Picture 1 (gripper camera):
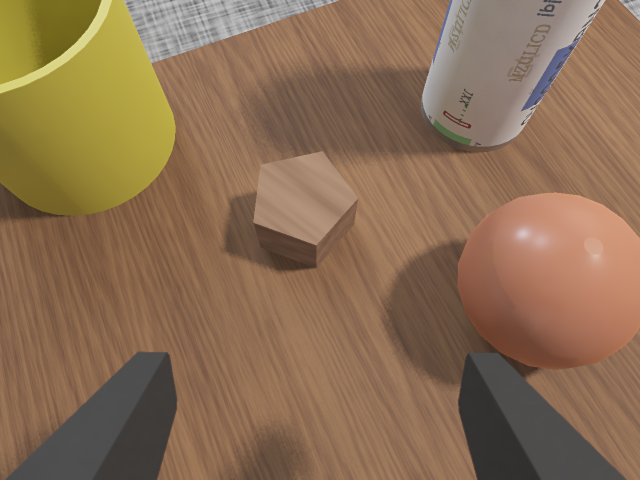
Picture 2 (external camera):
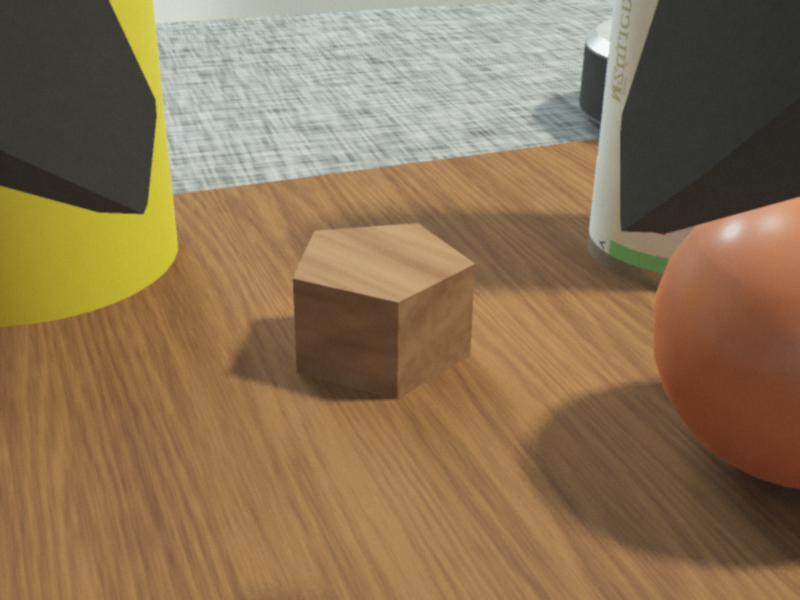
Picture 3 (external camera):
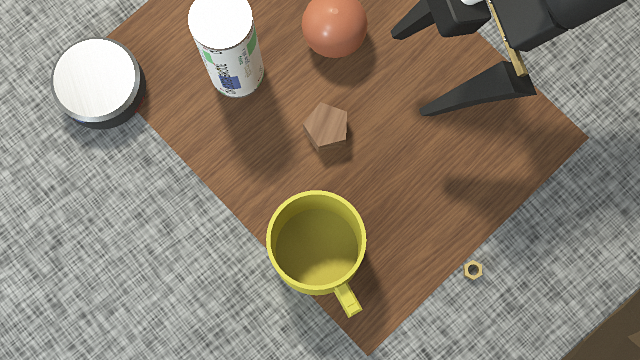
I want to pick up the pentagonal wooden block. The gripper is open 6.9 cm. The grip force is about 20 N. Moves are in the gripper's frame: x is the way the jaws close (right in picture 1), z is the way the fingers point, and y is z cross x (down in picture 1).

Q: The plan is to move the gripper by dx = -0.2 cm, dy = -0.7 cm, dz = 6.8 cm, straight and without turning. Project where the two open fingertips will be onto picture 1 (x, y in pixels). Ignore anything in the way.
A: [216, 229] and [408, 230]

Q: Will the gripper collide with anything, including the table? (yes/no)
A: no

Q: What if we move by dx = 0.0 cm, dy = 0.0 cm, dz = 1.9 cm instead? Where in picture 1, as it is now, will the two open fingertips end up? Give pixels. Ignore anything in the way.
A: [192, 328] and [443, 329]

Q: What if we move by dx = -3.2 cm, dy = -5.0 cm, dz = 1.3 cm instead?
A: [11, 158] and [328, 159]

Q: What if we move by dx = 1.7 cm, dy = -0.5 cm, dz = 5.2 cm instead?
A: [266, 257] and [474, 258]
